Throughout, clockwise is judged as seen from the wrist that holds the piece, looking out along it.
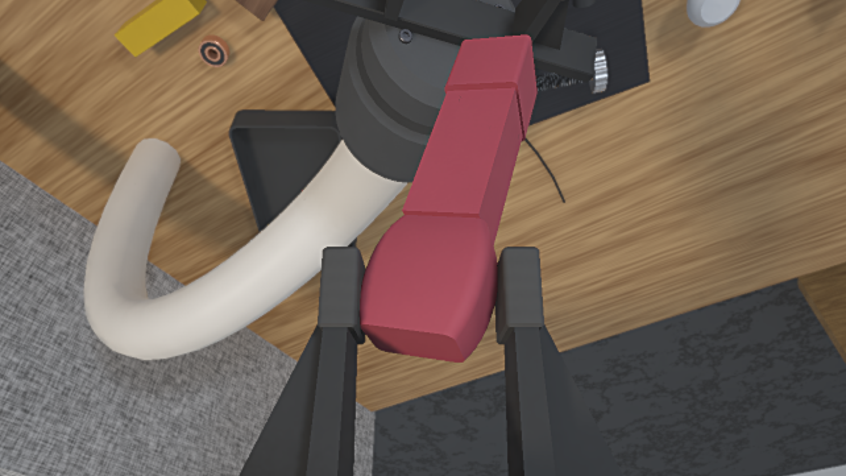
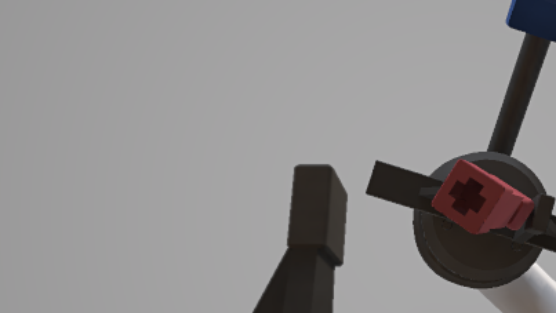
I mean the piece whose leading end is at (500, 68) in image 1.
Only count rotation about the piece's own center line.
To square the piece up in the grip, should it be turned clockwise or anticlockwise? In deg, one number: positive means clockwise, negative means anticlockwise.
16
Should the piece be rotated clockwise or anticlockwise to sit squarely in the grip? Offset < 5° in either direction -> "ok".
Clockwise
